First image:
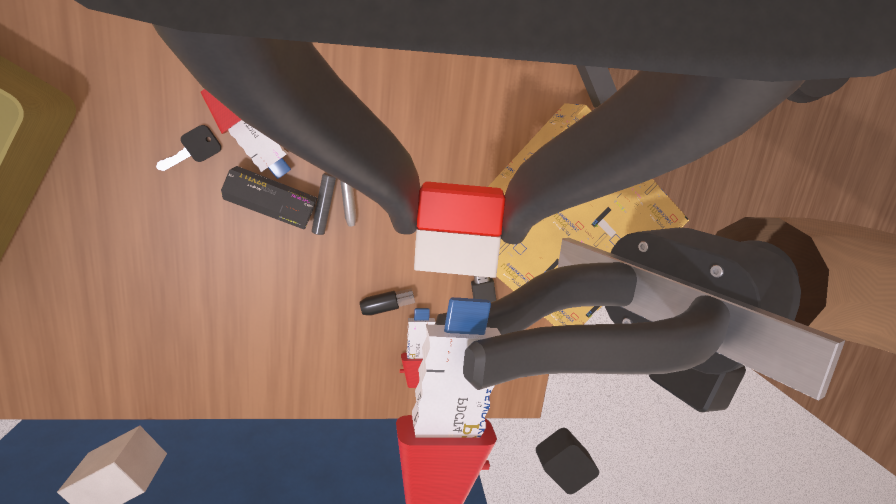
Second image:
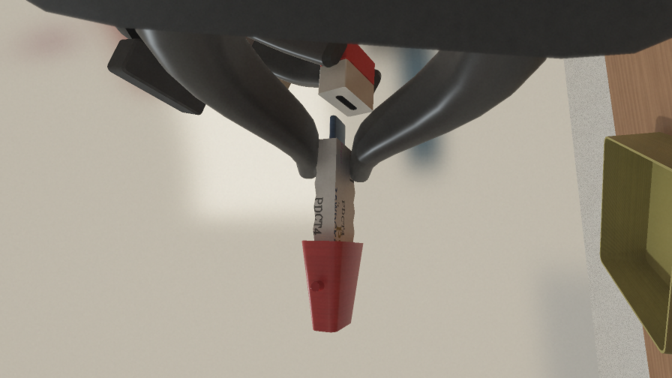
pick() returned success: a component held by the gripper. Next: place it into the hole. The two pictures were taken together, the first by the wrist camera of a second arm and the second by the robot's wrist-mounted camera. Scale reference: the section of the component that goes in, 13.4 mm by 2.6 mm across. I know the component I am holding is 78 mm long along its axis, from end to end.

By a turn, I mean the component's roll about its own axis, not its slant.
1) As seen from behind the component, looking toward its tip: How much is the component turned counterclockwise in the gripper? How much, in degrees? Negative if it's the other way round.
21
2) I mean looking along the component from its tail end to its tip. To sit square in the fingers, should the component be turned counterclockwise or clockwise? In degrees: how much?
21° clockwise
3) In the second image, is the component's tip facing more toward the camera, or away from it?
Away
